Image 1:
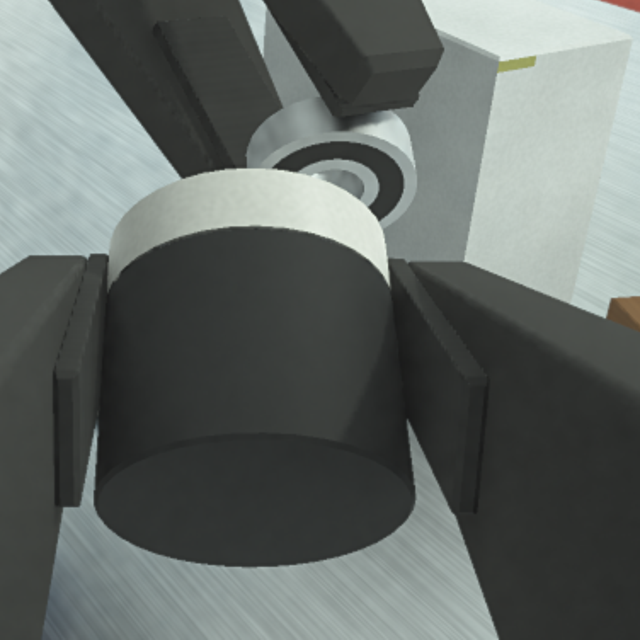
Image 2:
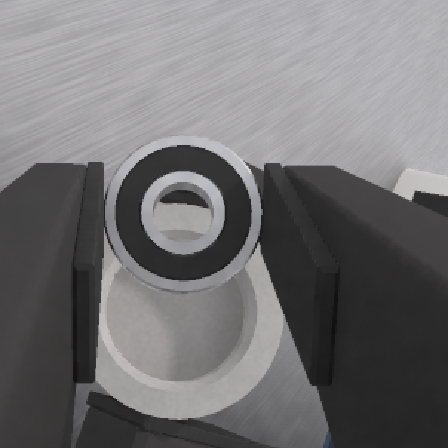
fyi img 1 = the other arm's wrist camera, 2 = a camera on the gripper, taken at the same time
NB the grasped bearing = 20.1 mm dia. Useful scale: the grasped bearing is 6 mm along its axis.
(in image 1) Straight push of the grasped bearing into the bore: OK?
Not yet. Tilt the grasped bearing's tail end 2° toward the viewer, pivoting on its leading end. Shift the grasped bearing 10.2 mm to the left and 5.0 mm toward the viewer. Then push it straight in.

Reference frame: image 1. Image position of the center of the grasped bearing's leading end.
(332,191)

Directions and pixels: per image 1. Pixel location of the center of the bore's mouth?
(246,258)

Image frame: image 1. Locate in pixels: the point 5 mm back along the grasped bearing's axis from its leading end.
(328,160)

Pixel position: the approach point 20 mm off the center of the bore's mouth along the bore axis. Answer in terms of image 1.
(242,124)

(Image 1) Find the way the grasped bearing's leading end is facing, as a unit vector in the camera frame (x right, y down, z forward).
[-0.01, 0.78, -0.62]

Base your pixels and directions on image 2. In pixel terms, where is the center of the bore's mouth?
(177,309)

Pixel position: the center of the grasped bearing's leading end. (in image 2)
(182,218)

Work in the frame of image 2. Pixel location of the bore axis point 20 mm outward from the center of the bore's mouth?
(185,304)

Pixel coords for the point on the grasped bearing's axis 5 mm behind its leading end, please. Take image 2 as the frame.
(182,213)

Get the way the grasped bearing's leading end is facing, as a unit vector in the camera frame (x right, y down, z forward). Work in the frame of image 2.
[0.05, 0.18, 0.98]

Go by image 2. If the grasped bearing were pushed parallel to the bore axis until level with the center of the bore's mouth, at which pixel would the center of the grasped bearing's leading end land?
(176,229)

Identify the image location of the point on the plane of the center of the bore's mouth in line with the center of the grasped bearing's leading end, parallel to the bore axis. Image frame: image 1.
(340,278)
